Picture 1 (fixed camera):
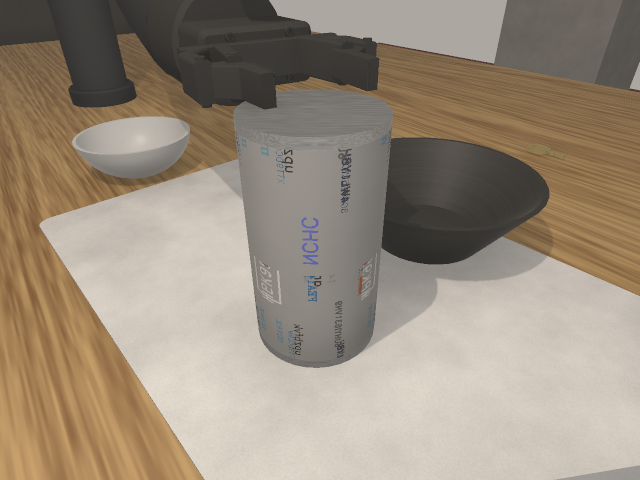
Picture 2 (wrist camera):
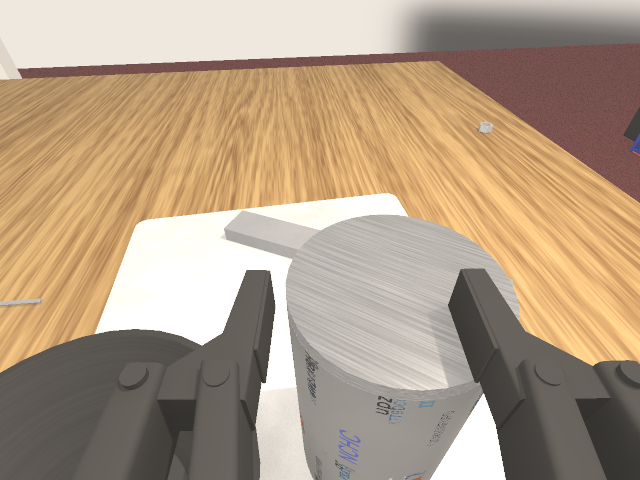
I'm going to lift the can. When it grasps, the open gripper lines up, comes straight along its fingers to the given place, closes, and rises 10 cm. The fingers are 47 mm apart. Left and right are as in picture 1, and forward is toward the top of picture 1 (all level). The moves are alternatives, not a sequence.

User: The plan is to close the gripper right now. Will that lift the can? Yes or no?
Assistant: No

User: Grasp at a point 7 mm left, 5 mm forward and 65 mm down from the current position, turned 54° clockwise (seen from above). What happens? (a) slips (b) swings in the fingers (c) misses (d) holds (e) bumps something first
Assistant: e

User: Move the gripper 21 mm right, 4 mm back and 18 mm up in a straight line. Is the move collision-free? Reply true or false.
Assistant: true

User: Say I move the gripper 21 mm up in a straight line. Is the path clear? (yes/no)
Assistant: yes
